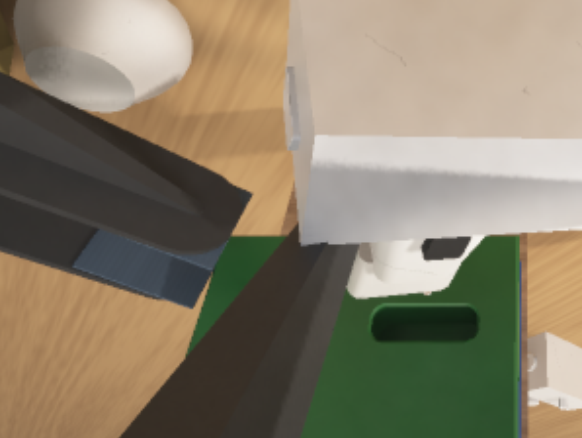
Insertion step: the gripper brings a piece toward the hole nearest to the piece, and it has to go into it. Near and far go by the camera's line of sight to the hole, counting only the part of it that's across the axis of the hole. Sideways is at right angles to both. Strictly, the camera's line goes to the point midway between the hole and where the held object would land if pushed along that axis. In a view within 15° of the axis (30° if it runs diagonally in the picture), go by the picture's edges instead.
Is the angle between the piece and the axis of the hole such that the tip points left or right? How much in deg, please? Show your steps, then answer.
Tip at x=398, y=281
50 mm back along its center line: x=464, y=133
If it were straight, that would be at x=352, y=148
The difference has a component of 112.3 px right
At about 6.08 px/mm, that's 112.3 / 6.08 = 18.5 mm
Its back end leans asin(18.5 / 50) = 22° that way, so its tip points left
Answer: Left, 22 degrees

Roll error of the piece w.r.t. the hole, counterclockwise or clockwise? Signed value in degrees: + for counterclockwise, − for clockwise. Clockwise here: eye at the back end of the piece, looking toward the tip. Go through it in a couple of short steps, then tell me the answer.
Across its tip, its midline runs from x=348, y=285 to x=445, y=277
Matched to the hole, that would run from x=348, y=272 to x=446, y=289
So it's rolled about 17° counterclockwise
Answer: 17

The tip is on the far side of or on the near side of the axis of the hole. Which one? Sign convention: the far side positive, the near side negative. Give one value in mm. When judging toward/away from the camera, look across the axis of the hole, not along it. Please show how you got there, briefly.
Tip at x=398, y=281, hole at x=424, y=322
Gap along the axis ≈ 15.0 mm
Pushed straight in, it lands at x=407, y=308
Its miss has a component of 19.6 px to the far side
Scale that way ≈ 3.94 px/mm
Offset = 19.6 / 3.94 = 5.0 mm
Answer: 5.0

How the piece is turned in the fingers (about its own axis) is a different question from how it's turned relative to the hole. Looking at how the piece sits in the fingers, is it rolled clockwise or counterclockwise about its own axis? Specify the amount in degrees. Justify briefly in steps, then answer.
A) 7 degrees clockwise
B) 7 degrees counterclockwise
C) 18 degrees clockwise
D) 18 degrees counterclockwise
Across its tip, its midline runs from x=348, y=285 to x=445, y=277
Square in the fingers, that would run from x=348, y=271 to x=446, y=290
So it's rolled about 18° counterclockwise
Answer: D

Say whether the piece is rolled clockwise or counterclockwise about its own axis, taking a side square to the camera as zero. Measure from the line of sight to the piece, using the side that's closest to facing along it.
Counterclockwise
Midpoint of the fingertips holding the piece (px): x=501, y=165
